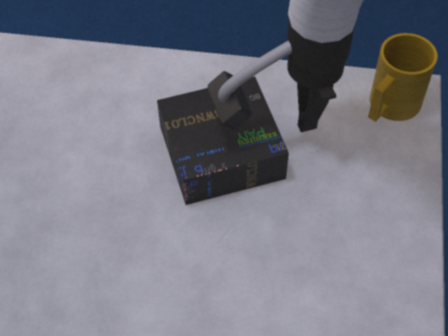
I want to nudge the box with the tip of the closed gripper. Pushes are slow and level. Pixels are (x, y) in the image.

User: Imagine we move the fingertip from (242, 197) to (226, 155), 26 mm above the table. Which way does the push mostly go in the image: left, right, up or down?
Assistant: up

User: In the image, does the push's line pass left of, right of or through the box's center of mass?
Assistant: Through it

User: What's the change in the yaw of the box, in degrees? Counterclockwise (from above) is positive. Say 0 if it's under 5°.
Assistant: 0
